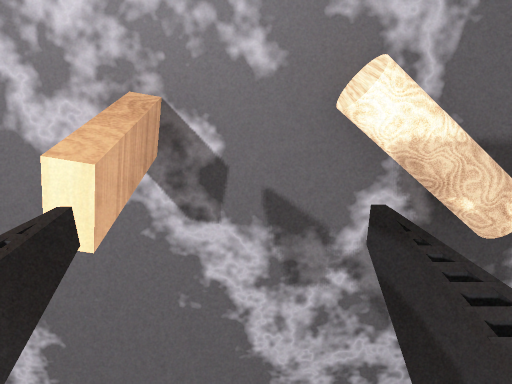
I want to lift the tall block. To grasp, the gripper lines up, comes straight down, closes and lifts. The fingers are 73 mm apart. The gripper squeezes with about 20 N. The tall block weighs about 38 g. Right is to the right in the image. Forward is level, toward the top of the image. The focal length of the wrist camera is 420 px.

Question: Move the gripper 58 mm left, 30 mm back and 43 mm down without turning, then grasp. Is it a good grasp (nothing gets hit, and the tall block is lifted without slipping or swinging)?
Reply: Yes

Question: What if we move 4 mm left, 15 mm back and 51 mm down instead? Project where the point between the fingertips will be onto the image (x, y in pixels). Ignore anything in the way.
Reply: (223, 193)

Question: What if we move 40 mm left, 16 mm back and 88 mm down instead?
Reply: (150, 159)
